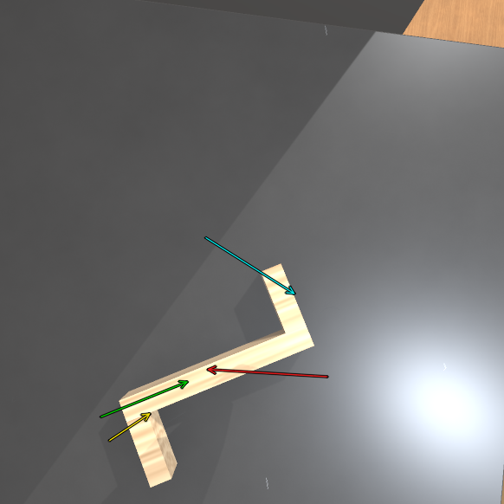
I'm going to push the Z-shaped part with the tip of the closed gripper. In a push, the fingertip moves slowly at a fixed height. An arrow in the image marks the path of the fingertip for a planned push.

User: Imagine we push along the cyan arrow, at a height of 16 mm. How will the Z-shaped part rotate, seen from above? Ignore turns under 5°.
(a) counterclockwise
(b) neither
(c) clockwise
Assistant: c
